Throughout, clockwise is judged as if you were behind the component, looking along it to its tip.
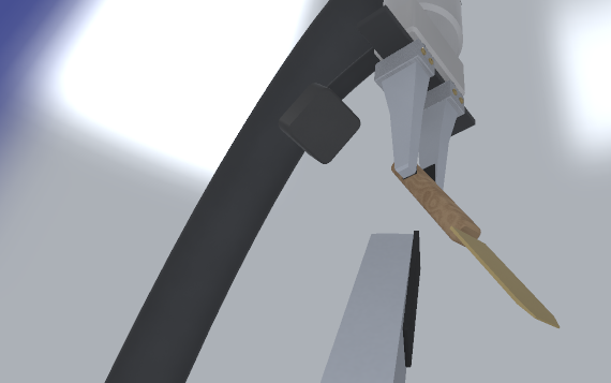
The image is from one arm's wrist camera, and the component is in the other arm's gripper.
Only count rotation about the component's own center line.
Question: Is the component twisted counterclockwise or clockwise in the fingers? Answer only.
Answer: Clockwise
